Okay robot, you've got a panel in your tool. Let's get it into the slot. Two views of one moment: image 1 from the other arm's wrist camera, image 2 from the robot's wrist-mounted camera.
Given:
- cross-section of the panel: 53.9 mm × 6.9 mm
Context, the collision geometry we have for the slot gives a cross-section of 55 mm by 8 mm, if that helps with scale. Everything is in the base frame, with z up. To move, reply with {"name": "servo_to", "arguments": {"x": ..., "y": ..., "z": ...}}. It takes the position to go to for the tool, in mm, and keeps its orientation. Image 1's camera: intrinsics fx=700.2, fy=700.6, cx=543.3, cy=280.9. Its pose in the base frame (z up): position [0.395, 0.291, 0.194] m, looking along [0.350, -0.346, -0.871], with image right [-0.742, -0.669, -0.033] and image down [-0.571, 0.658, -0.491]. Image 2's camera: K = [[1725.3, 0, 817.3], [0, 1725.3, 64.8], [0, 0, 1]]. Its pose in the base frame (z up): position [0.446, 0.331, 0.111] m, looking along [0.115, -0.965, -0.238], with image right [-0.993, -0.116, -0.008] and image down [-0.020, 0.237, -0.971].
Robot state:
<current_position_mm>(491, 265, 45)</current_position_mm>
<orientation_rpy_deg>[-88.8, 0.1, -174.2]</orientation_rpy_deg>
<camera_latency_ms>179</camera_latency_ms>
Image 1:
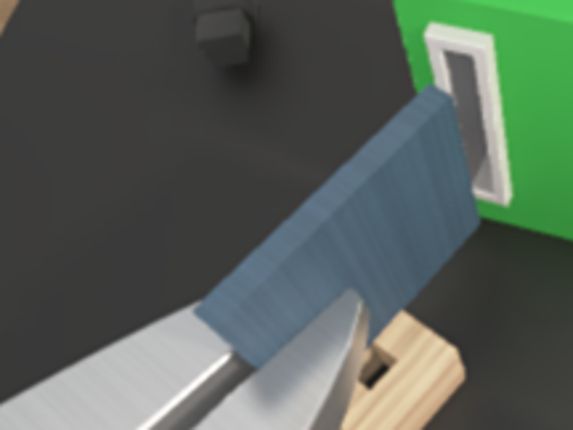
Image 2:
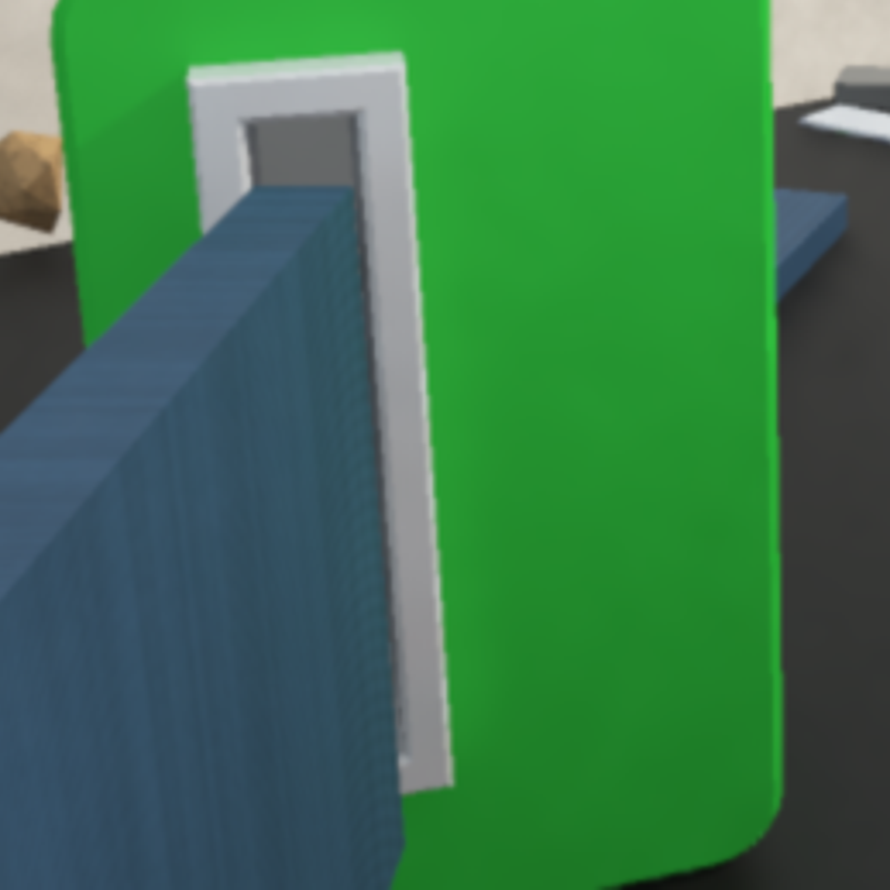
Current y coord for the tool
265 mm
